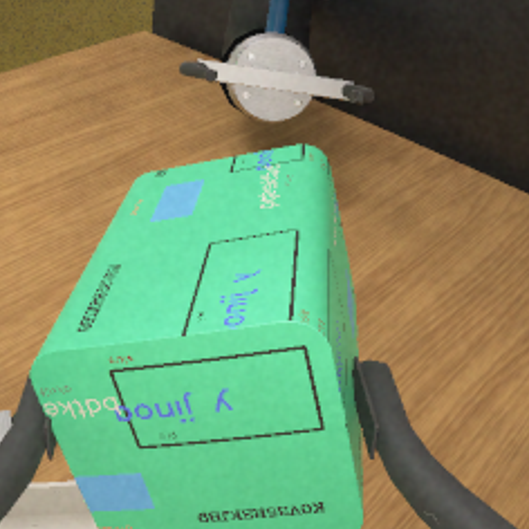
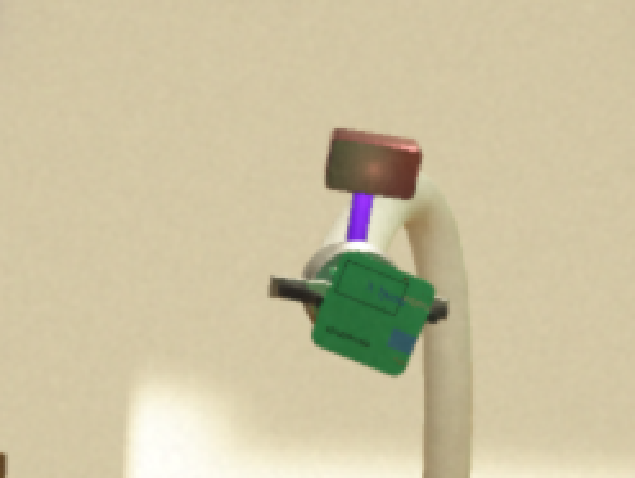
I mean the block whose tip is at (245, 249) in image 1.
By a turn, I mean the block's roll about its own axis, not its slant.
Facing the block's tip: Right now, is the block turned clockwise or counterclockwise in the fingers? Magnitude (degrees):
14° clockwise
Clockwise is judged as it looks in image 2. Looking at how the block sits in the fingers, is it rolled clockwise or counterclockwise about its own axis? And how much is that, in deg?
14° clockwise
